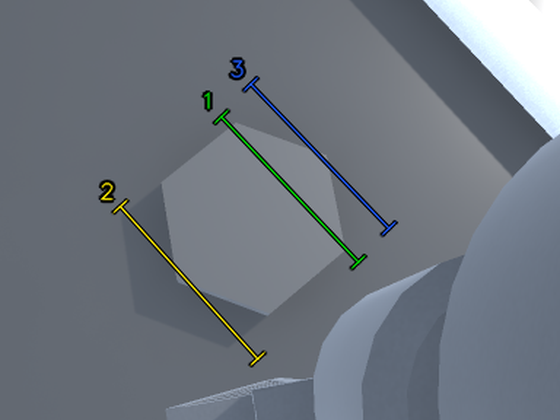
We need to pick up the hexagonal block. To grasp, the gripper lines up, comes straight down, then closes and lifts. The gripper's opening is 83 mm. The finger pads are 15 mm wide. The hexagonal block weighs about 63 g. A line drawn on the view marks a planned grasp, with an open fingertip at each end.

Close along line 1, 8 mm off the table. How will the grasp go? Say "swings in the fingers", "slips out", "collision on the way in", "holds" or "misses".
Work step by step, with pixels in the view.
Open fingertips: (221, 116) and (358, 262)
Way in: clear.
The fingers overlap it by 9 mm from their tips.
Width at the pads: 68 mm
Once gripped, the pads press on it head-on.
Weight: about 63 g
Center of mass: (251, 219), 20 mm horizontally from the middle of where it's gripped
The pads can hold that.
Answer: holds
